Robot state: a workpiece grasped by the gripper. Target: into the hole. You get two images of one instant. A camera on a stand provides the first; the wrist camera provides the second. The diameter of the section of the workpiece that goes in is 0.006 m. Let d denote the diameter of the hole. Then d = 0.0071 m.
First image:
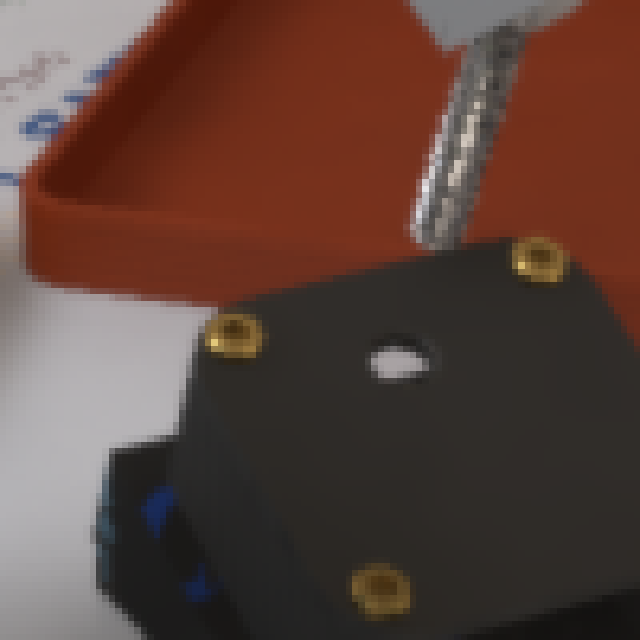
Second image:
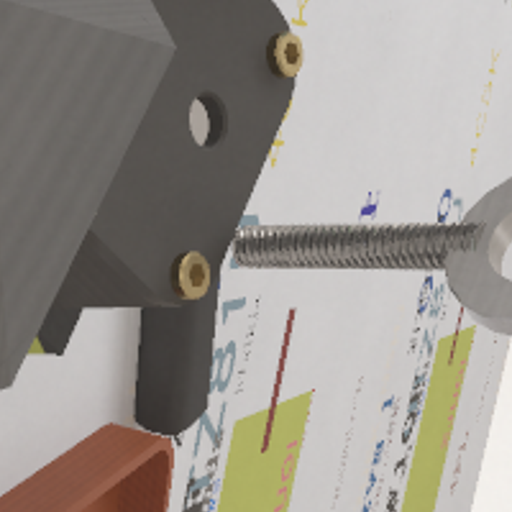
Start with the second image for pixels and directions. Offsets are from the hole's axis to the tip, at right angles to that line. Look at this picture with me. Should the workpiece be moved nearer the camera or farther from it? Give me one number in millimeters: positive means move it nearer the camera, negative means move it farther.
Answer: +3.8 mm
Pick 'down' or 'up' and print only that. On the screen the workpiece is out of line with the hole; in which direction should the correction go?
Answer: up
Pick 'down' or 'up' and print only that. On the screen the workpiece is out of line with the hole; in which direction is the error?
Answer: down
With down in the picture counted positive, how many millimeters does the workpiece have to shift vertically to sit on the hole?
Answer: -17.5 mm
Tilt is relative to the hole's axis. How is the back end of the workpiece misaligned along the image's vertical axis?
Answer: Tilted down
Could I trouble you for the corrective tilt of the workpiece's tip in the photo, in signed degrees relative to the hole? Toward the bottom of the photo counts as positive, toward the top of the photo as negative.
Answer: +3°
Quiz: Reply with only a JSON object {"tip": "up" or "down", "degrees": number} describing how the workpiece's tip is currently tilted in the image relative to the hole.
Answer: {"tip": "up", "degrees": 3}
